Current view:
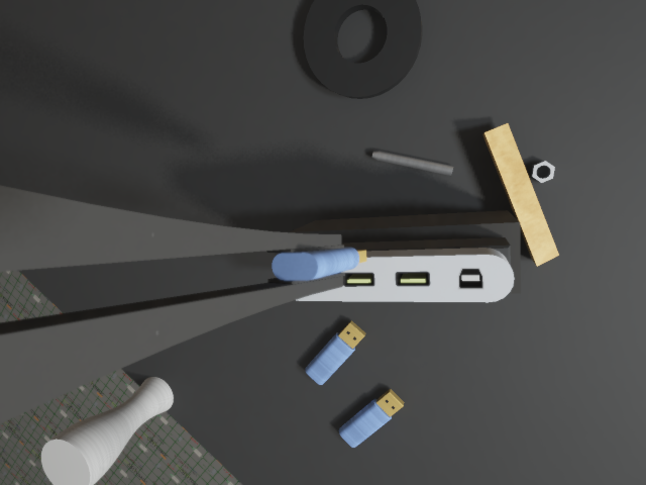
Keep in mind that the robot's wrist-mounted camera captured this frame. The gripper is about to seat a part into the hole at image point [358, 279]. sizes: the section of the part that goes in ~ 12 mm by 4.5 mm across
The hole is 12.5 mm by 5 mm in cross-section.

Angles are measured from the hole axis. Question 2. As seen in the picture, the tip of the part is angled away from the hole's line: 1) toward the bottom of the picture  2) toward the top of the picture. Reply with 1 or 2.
1

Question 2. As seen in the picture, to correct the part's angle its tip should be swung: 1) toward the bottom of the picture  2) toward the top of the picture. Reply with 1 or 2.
2

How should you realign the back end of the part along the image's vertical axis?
Tilt it down

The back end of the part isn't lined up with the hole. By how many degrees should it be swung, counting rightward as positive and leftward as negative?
+9°

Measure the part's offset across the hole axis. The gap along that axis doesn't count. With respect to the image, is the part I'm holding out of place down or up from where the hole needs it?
up

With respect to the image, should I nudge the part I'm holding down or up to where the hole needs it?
down

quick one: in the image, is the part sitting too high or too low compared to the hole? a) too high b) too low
a

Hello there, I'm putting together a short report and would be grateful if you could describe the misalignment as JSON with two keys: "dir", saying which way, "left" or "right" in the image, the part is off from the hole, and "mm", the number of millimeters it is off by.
{"dir": "left", "mm": 1}
